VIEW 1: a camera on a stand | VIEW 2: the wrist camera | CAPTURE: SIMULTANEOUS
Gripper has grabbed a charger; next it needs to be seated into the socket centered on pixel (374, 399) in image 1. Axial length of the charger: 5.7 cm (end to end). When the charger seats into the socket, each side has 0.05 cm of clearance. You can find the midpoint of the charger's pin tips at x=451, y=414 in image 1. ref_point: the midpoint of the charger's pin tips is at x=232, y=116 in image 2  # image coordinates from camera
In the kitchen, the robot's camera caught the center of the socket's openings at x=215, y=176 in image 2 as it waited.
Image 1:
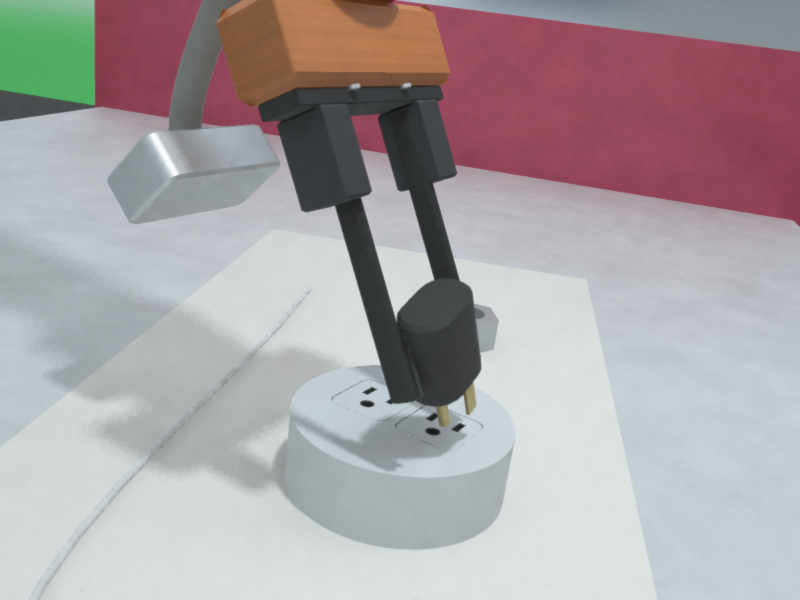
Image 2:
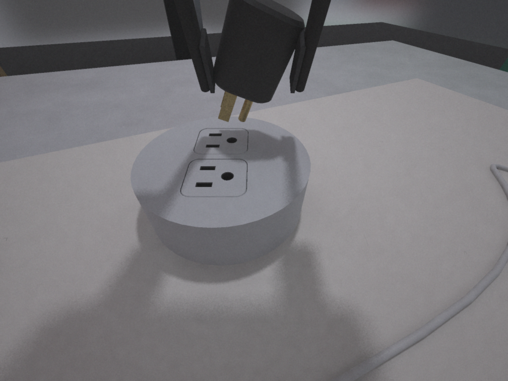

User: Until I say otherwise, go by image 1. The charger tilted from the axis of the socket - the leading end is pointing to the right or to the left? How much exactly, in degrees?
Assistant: 14.1° right
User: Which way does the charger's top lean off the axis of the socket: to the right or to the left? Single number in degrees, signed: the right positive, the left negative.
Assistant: -14.1
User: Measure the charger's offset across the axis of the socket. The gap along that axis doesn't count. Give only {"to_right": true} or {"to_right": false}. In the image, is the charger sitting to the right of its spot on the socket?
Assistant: {"to_right": true}
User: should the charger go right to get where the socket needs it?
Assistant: no
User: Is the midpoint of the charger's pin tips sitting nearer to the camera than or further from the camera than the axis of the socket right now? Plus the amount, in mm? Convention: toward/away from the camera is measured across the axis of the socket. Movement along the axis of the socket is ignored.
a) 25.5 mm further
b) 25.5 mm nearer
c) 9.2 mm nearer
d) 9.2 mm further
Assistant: b
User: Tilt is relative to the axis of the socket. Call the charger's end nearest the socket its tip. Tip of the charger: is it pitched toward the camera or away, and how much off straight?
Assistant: Away, 16.3°
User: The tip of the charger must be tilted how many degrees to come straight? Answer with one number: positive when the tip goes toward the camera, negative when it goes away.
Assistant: +16.3°
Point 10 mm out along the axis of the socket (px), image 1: x=377, y=379
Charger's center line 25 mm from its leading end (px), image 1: x=444, y=367
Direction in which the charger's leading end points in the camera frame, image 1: [0.15, 0.82, 0.56]
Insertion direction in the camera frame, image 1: [-0.12, 0.94, 0.33]
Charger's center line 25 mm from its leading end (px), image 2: x=246, y=77
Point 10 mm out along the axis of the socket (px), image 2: x=213, y=160
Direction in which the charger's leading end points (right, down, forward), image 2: [-0.36, 0.60, 0.72]
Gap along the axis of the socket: 11.4 mm
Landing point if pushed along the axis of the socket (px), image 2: x=233, y=133
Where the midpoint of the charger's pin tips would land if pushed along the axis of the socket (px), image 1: x=448, y=438
